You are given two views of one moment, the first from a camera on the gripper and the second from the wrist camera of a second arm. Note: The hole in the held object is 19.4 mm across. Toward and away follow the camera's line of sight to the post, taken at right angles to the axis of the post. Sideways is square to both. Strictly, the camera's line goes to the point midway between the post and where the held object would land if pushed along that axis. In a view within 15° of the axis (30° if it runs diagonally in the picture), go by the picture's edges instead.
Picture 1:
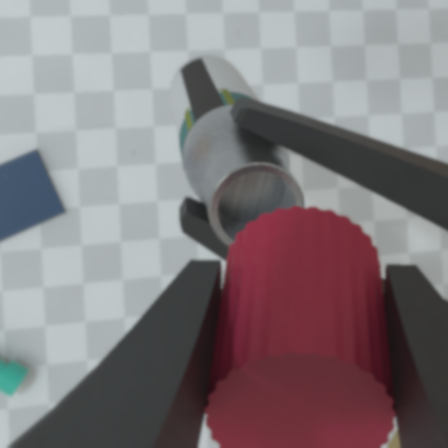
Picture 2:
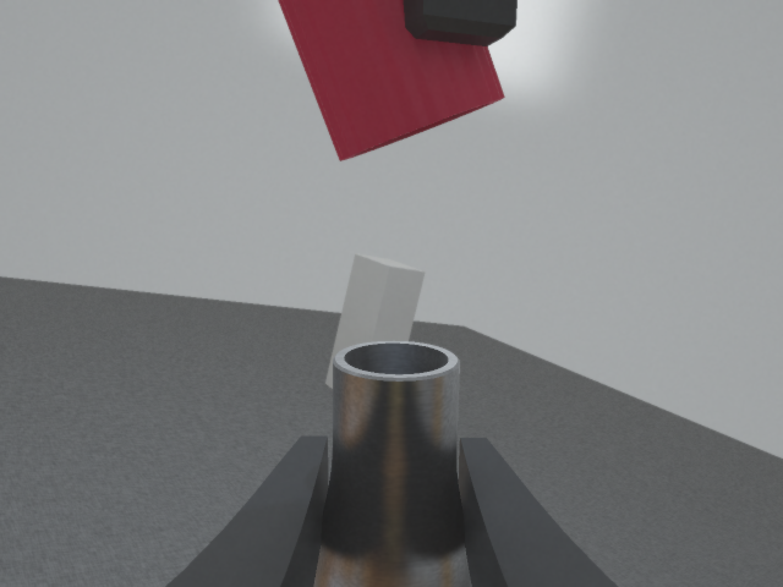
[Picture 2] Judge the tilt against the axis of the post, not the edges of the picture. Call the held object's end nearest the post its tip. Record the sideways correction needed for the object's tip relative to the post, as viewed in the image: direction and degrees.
Left, 22°
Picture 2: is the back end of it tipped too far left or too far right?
left
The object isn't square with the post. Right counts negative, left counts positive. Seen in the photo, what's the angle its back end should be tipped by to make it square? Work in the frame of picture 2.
-22°
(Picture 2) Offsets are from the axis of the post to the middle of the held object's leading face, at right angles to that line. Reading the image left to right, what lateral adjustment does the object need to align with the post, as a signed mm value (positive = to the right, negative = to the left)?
-2.8 mm
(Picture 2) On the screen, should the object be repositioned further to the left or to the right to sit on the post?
It should be repositioned further to the left.
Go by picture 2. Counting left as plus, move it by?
2.8 mm
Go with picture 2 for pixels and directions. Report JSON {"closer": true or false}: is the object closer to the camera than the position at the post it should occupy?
{"closer": true}
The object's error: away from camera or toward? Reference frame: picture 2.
Toward the camera.
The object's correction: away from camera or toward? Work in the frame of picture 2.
Away from the camera.
